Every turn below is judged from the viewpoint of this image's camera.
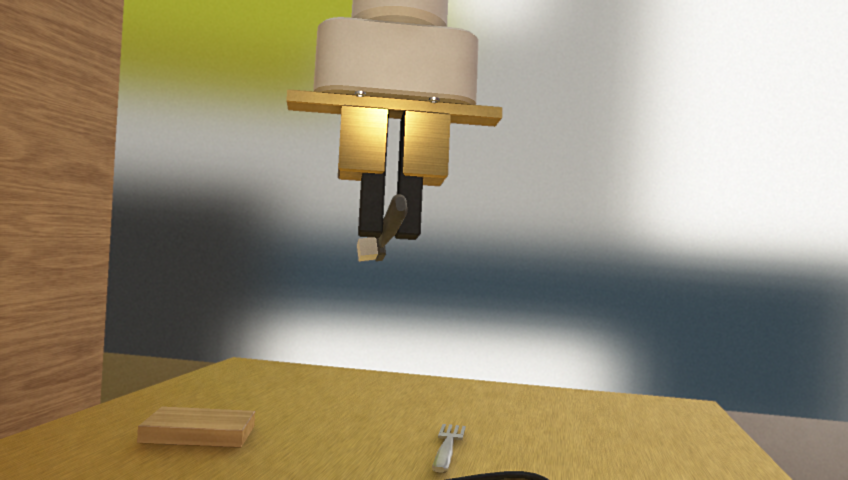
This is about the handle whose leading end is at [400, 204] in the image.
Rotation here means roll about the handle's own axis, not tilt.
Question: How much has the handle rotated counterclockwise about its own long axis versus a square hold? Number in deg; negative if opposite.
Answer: +10
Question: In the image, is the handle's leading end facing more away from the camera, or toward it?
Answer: toward
